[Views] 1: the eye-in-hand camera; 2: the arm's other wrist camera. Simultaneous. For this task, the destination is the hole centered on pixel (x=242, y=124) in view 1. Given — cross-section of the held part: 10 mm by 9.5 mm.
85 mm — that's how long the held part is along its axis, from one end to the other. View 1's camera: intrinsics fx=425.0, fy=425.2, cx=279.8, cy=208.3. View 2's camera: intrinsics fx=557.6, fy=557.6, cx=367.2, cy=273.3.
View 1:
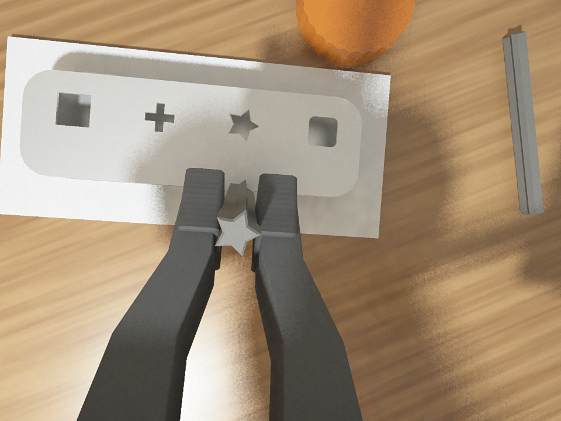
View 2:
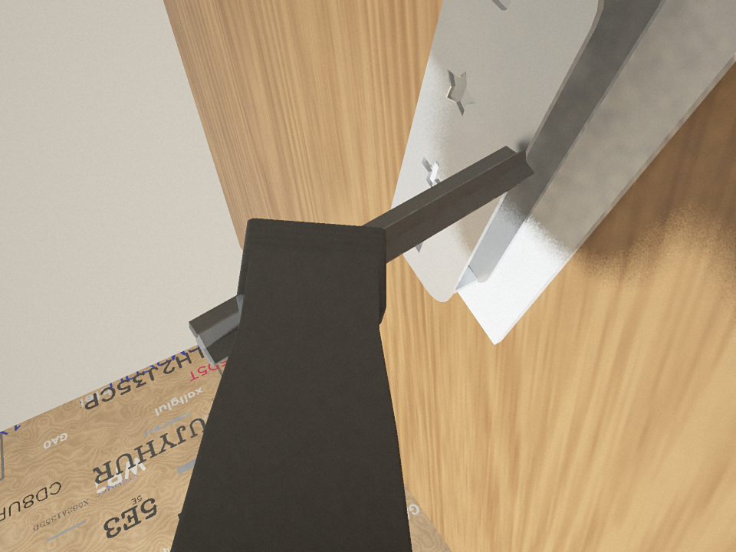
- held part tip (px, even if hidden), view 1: [240, 191]
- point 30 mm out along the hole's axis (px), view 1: [243, 109]
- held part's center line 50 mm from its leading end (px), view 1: [238, 208]
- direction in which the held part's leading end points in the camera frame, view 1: [-0.08, -0.14, 0.99]
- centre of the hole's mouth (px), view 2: [459, 92]
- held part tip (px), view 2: [519, 163]
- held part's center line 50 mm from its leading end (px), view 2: [352, 259]
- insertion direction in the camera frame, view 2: [0.86, -0.38, 0.32]
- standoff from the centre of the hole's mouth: 1 mm
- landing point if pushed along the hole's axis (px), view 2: [521, 162]
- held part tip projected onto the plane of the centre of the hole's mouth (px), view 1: [240, 191]
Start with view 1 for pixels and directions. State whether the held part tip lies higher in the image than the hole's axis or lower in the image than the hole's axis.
lower
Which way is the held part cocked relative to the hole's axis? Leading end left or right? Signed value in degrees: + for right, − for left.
+0.6
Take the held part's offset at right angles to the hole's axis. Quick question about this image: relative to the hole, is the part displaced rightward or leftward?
It's displaced leftward.
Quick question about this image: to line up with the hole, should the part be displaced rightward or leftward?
It should be displaced rightward.
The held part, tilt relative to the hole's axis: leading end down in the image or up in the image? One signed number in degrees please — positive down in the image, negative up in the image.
-6.8
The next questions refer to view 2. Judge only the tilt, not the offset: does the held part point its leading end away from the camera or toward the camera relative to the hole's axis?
away
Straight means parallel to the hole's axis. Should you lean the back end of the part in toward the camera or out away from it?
away
